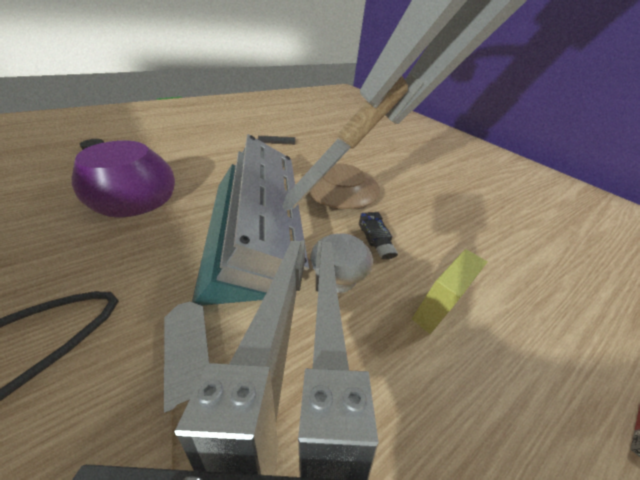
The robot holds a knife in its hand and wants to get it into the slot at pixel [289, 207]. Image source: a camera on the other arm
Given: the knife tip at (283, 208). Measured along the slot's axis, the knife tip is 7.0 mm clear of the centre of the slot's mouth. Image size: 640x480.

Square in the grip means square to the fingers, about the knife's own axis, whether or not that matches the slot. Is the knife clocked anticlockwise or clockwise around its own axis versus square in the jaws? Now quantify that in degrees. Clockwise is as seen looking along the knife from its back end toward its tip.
Clockwise, 16°

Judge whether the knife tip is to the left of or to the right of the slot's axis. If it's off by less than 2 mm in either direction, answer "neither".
Left

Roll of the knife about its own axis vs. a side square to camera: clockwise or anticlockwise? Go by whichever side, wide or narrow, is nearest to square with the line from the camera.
Anticlockwise

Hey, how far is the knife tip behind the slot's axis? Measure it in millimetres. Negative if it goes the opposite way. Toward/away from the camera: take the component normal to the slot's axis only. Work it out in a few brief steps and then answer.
Tip at (283, 208), slot at (289, 207)
Gap along the axis ≈ 7.0 mm
Pushed straight in, it lands at (279, 213)
Its miss has a component of 11.0 px toward the viewer
Scale that way ≈ 0.57 px/mm
Offset = 11.0 / 0.57 = 19.3 mm
Answer: -19.3

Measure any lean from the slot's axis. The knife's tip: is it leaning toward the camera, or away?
toward

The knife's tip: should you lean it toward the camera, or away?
away
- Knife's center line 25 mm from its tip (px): (304, 186)
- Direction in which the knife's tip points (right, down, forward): [-0.69, 0.69, 0.20]
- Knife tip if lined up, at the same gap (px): (293, 201)
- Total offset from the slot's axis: 19.6 mm
